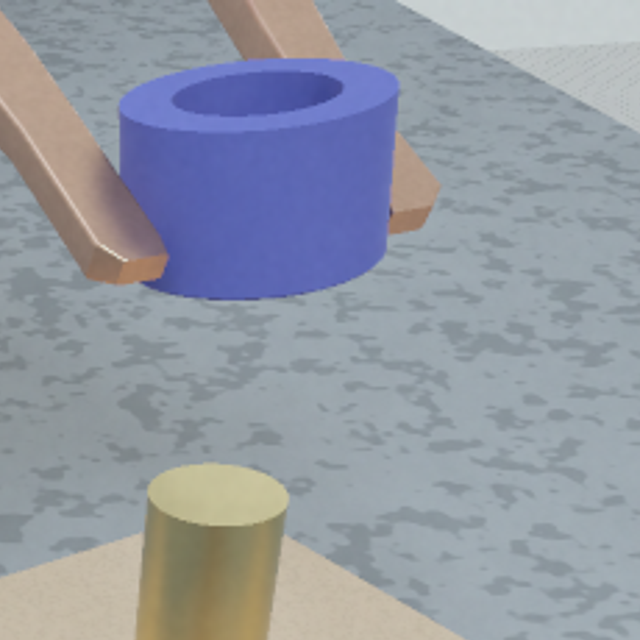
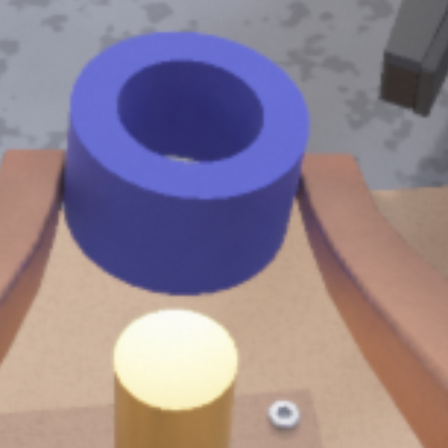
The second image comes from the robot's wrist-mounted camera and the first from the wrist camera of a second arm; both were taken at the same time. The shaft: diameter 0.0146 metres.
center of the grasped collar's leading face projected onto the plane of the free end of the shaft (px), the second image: [170, 357]
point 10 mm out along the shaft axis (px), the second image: [178, 300]
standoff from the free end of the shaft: 24.8 mm
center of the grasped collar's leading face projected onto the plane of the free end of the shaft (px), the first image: [223, 492]
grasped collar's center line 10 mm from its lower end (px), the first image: [255, 146]
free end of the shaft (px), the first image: [217, 493]
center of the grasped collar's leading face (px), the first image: [251, 255]
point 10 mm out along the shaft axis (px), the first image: [228, 403]
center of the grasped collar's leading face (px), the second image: [175, 207]
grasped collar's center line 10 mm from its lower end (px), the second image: [185, 141]
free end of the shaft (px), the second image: [175, 358]
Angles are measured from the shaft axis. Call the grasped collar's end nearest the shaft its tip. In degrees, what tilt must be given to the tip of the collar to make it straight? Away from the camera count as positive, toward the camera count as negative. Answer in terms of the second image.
-3°
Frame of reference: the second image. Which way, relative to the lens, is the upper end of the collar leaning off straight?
Toward the lens
